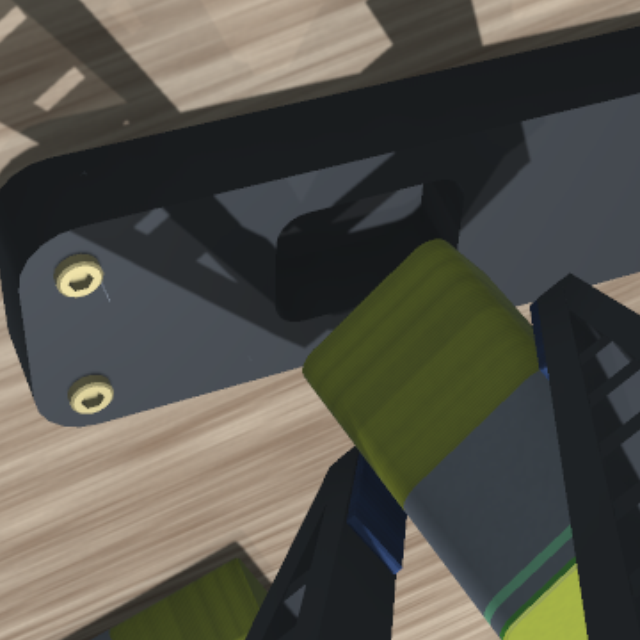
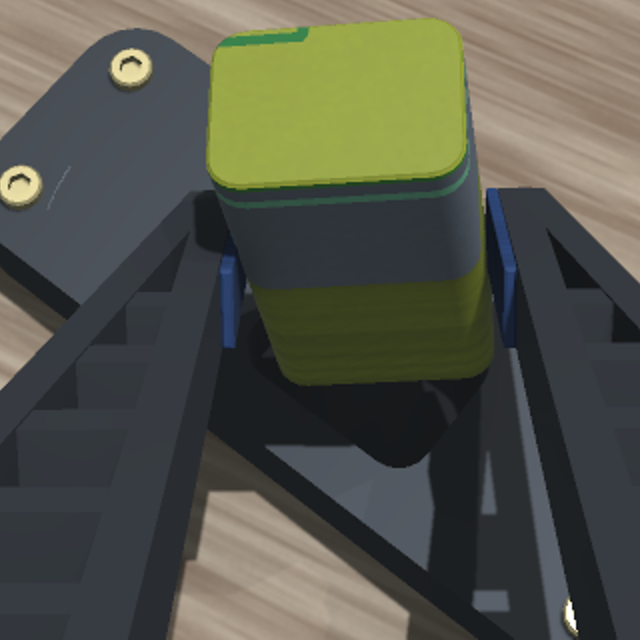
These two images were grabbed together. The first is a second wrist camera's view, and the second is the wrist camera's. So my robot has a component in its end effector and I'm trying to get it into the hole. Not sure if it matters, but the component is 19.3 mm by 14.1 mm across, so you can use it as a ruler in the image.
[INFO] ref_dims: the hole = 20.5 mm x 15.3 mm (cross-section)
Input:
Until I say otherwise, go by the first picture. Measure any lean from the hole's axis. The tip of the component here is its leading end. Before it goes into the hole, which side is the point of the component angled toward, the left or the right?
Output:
It's angled toward the left.
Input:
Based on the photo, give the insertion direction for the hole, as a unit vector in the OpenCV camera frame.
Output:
[-0.41, -0.67, 0.62]
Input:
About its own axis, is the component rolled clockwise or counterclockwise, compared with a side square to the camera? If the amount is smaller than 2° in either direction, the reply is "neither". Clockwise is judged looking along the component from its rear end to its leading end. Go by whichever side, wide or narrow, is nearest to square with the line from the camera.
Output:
Counterclockwise
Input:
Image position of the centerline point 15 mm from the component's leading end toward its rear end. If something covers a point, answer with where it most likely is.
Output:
(479, 426)
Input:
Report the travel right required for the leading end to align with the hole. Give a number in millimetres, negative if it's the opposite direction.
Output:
1.4
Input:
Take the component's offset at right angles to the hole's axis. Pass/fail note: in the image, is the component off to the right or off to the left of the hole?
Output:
Off to the left
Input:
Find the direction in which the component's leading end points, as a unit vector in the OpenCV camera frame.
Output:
[-0.53, -0.63, 0.57]
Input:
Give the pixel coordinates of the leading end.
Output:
(396, 323)
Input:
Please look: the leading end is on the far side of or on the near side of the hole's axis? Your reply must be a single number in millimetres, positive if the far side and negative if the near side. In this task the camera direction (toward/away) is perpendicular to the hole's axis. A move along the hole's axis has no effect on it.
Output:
1.2
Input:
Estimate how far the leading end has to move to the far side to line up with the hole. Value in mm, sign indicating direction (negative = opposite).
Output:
-1.2
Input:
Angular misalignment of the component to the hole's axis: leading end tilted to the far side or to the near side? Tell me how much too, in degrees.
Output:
3° to the near side
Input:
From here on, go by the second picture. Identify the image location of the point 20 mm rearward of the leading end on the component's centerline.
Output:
(359, 200)
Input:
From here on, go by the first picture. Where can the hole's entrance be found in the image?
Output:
(369, 251)
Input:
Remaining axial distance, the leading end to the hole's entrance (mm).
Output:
8.7 mm
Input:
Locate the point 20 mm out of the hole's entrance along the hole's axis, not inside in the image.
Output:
(452, 390)
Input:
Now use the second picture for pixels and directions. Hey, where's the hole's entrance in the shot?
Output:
(367, 354)
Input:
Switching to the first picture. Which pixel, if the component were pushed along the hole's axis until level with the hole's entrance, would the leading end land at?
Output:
(361, 265)
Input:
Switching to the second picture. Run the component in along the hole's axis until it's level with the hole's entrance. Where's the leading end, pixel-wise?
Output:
(385, 345)
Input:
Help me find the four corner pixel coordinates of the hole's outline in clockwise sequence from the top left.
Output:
(332, 234), (504, 356), (405, 482), (231, 351)
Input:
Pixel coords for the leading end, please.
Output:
(385, 311)
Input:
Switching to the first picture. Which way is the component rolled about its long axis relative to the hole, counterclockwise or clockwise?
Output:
Counterclockwise
